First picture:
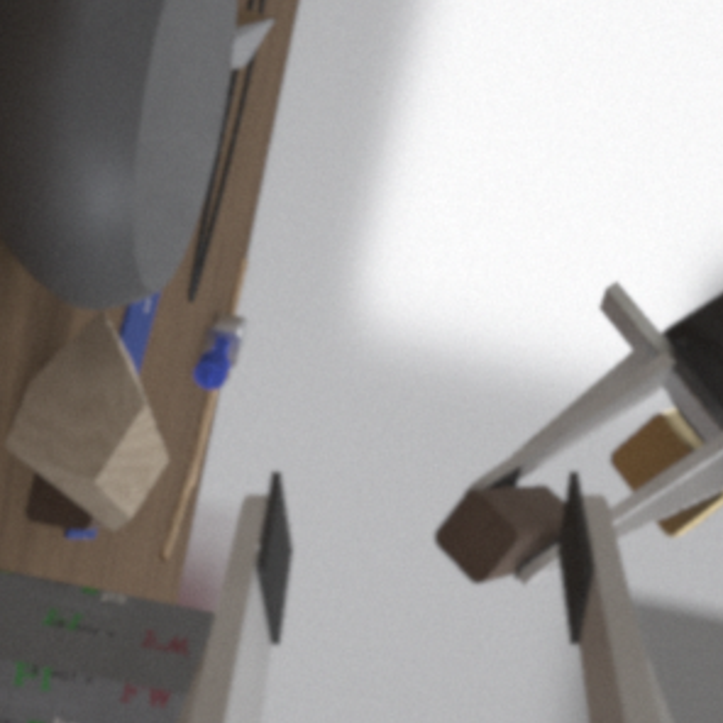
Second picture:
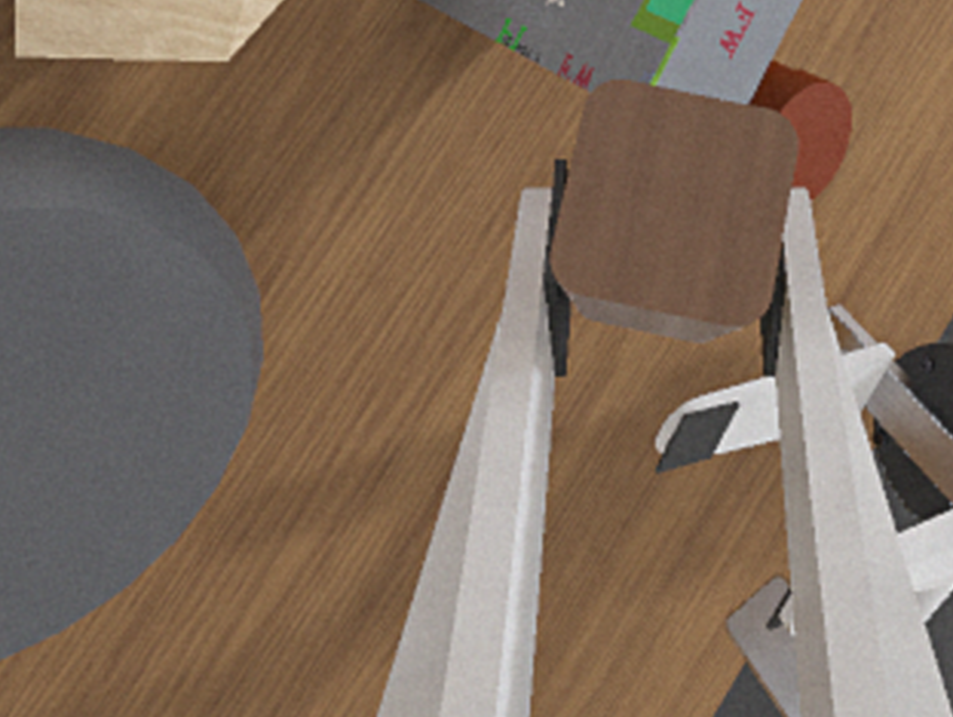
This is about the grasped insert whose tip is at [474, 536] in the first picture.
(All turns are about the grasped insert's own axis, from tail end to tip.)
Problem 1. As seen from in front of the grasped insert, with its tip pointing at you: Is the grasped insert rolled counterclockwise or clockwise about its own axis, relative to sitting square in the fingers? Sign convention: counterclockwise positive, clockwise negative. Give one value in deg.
12
